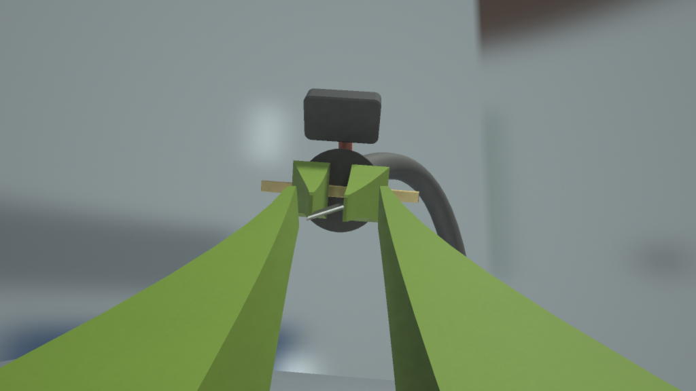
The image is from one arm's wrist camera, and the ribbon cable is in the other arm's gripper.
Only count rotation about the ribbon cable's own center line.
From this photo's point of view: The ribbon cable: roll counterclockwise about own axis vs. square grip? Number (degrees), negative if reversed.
22
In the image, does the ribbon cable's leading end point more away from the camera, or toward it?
Toward
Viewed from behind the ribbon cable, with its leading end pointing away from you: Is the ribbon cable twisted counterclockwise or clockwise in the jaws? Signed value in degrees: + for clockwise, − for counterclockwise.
22
